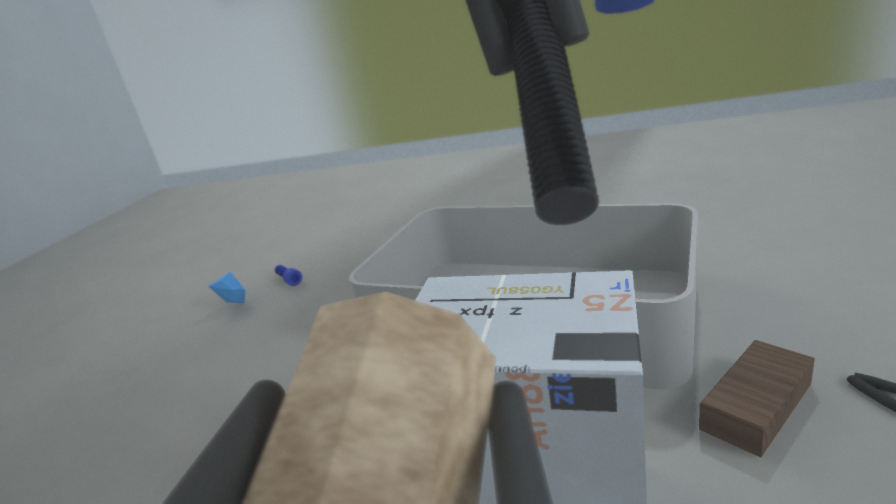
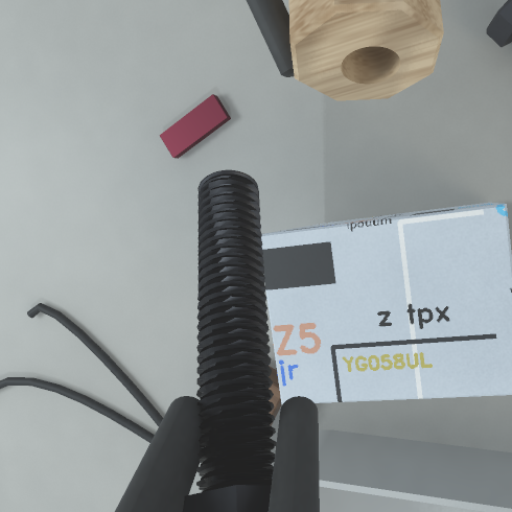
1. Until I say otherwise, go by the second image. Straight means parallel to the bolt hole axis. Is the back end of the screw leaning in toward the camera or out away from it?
toward

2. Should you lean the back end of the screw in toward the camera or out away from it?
away

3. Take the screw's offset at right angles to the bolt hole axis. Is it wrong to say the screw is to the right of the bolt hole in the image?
Yes

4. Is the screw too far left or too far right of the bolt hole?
left

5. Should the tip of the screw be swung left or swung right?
It should be swung right.

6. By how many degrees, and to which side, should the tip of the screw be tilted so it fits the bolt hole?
4° to the right

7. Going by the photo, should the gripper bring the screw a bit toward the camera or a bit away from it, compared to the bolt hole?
A bit toward the camera, 2 mm.

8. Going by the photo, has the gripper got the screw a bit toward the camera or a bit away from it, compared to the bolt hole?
A bit away from the camera, 2 mm.

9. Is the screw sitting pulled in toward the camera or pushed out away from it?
Pushed out away from the camera, 2 mm.
